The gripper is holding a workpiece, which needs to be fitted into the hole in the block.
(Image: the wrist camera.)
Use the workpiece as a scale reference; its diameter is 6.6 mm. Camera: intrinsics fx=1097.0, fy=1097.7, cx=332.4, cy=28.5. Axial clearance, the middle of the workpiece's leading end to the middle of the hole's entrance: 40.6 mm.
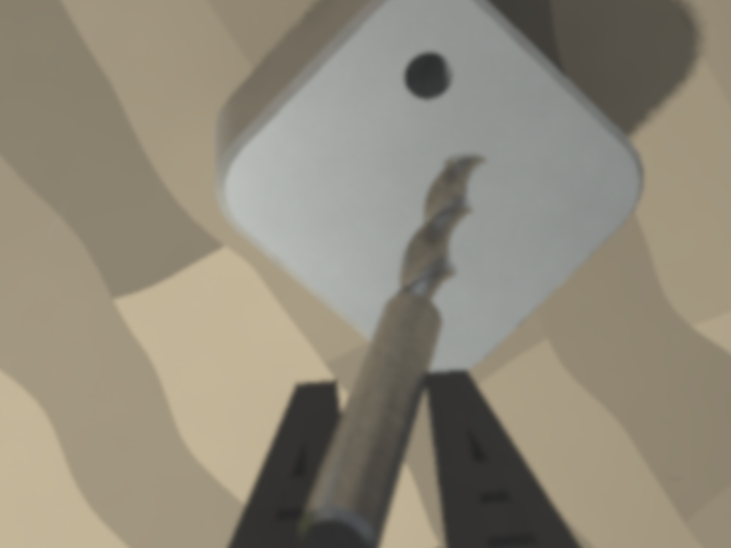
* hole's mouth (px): x=428, y=76
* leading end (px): x=463, y=163
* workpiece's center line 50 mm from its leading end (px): x=398, y=359
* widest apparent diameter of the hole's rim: 50 px
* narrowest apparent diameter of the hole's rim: 47 px
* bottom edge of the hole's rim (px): x=427, y=99
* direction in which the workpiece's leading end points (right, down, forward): [0.24, -0.28, 0.93]
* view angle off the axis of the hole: 20.4°
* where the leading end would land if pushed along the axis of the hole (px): x=411, y=79
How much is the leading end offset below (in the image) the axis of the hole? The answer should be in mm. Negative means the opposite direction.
1
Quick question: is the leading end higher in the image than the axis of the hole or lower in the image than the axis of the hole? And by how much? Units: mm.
lower, 1 mm
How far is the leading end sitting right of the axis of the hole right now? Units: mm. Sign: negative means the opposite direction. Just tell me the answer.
-3
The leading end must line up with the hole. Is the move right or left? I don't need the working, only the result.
right
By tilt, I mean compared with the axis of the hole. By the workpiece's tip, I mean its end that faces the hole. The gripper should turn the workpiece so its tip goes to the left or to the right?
So the tip goes to the left.
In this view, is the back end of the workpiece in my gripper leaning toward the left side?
Yes
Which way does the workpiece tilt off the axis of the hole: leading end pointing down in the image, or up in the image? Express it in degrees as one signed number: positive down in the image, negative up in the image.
-2.1
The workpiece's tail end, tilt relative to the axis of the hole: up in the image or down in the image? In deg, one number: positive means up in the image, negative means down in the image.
-2.1
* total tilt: 20.6°
